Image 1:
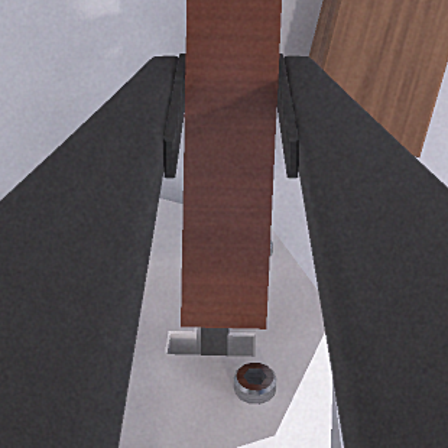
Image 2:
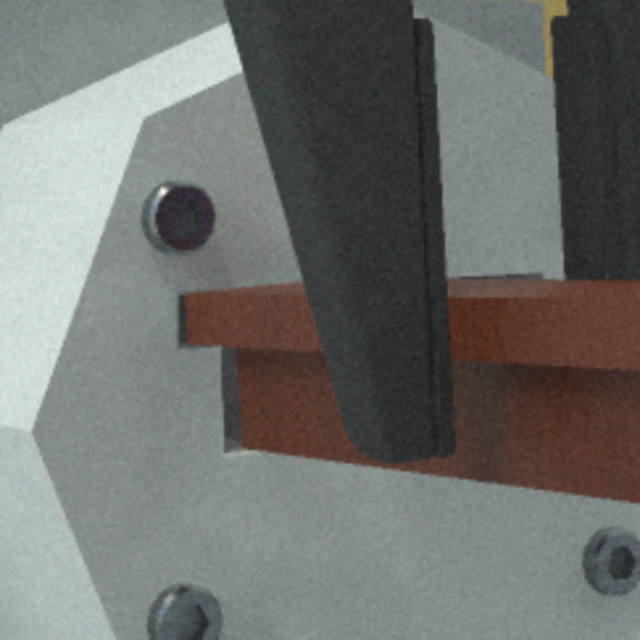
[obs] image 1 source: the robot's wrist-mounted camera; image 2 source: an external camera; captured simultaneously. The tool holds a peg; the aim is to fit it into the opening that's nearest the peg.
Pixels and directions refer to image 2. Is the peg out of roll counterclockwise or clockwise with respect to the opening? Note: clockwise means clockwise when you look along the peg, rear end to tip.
counterclockwise

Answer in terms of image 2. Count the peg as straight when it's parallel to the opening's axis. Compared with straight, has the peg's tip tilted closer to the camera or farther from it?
Farther from the camera.

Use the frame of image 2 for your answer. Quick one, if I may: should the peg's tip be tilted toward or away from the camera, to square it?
Toward

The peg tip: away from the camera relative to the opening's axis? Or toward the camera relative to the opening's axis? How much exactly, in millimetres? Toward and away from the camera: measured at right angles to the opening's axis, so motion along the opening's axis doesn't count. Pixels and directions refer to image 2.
toward, 2 mm

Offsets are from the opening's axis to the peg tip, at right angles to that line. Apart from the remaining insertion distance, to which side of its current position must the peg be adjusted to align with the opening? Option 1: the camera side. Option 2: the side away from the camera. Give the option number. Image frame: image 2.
2

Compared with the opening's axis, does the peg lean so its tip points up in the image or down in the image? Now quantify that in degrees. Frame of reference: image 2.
down, 2 degrees

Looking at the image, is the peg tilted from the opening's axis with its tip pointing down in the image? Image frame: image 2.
yes

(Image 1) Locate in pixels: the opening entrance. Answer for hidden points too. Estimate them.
(212, 323)

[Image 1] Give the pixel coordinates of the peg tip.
(223, 298)

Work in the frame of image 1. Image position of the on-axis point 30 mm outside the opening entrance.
(212, 156)

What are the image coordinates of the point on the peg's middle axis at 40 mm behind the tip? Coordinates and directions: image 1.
(231, 70)

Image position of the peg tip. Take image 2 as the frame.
(262, 365)

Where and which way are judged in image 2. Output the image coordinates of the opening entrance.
(251, 370)

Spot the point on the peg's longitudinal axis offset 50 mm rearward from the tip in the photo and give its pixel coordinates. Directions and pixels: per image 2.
(605, 389)

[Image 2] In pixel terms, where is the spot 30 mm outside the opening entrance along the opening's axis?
(440, 397)

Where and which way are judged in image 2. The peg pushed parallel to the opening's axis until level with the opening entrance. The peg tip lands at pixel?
(231, 361)

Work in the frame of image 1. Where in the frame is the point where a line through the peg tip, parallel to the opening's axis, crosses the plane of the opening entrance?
(224, 328)
